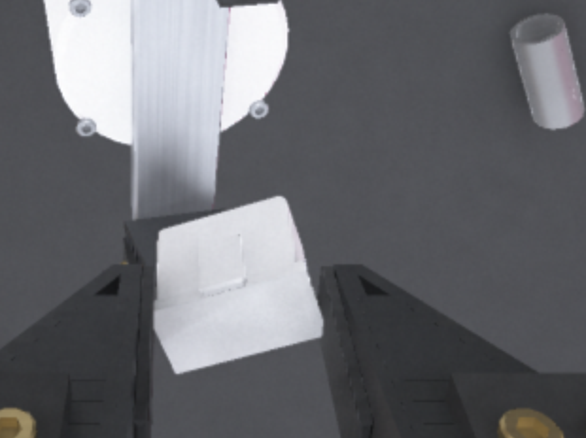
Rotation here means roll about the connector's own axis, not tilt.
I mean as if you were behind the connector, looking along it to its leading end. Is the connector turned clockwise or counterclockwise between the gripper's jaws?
Counterclockwise

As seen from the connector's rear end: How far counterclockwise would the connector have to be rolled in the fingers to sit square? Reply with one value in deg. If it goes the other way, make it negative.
-19
